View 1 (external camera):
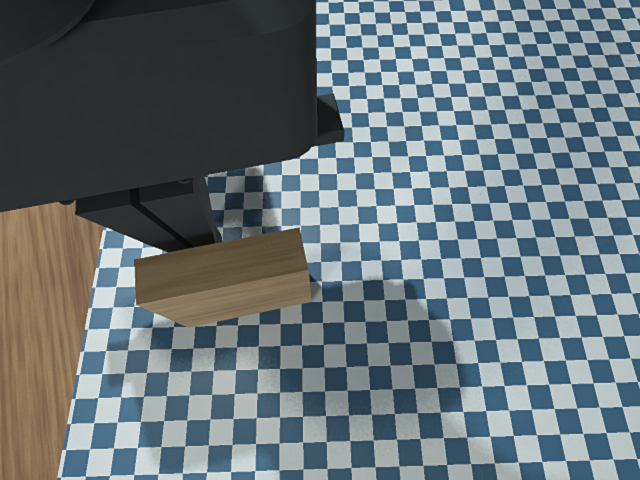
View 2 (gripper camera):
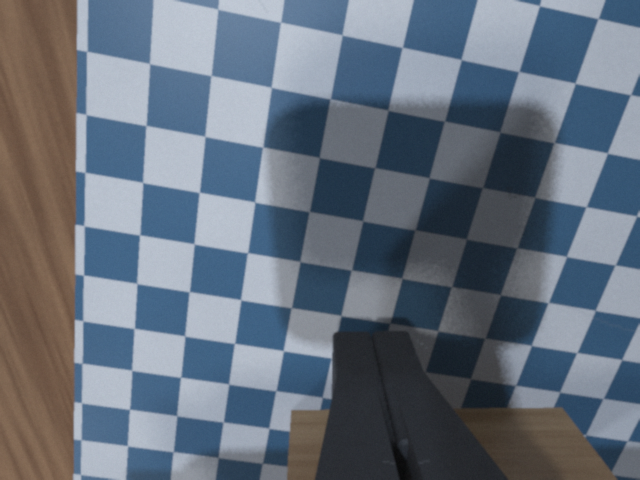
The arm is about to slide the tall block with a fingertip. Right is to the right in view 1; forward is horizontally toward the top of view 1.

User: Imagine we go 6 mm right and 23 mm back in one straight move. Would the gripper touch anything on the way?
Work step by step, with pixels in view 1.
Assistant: Path of the gripper's tip: [208, 250] to [216, 292]
Height above the table: 9 mm to 9 mm
After 7 mm, a finger hits the tall block at [213, 244].
Answer: Yes.
